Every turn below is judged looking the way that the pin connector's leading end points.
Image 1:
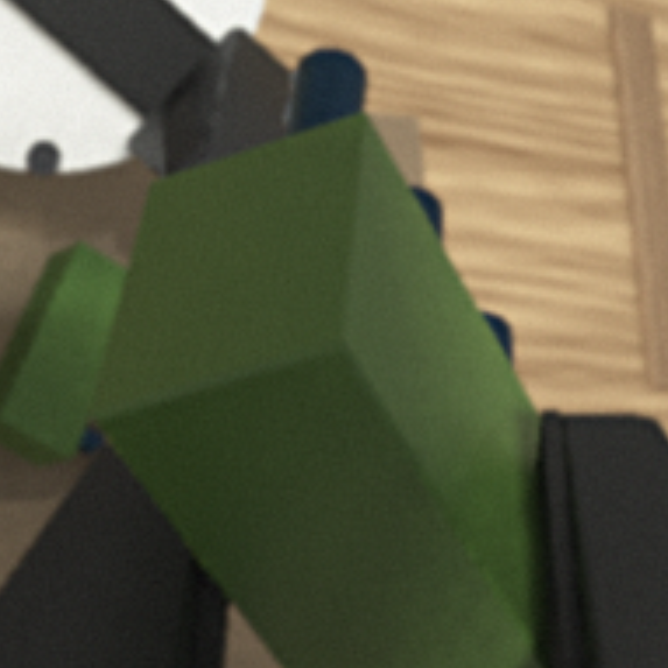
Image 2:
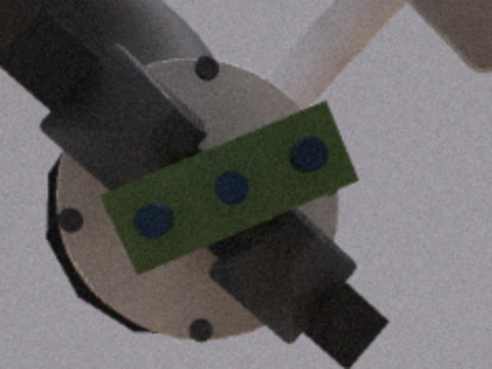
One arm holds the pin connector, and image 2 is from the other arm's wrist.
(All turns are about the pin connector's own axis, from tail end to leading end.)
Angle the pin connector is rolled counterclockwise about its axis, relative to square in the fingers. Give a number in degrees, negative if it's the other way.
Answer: +25
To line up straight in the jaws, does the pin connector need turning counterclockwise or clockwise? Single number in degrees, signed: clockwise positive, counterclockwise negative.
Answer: +25
